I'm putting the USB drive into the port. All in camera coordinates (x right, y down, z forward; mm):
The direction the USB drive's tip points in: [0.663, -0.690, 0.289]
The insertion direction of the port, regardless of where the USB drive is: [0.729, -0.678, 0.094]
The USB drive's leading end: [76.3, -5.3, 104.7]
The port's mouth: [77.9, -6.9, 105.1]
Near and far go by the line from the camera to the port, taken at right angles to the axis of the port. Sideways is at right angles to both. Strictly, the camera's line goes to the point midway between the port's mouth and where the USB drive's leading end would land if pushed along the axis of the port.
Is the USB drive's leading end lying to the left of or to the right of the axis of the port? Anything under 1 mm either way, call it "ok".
ok
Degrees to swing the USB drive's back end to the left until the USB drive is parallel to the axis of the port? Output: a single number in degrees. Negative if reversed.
8
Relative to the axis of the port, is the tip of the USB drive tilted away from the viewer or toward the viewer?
Away
